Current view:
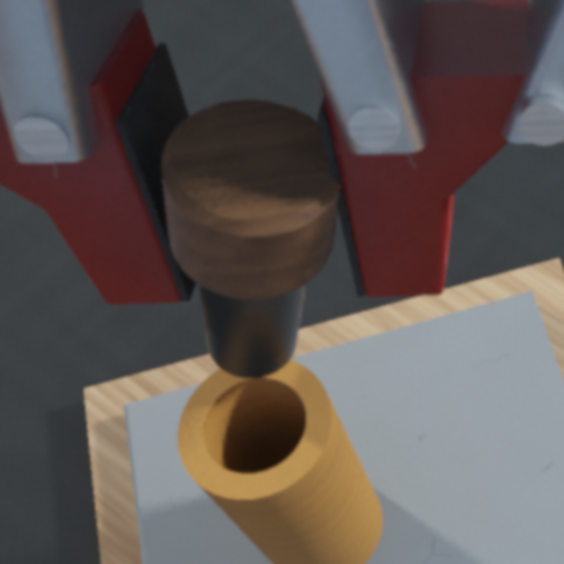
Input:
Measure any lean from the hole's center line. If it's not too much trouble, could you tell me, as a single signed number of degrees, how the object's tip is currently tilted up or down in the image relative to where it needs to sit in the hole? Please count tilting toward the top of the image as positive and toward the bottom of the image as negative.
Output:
-3.3°
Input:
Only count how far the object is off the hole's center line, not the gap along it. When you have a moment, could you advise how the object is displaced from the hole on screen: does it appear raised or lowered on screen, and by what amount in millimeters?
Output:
Raised, 9 mm
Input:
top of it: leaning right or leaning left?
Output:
right
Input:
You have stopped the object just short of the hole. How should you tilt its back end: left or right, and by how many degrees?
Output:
Left, 13.6°
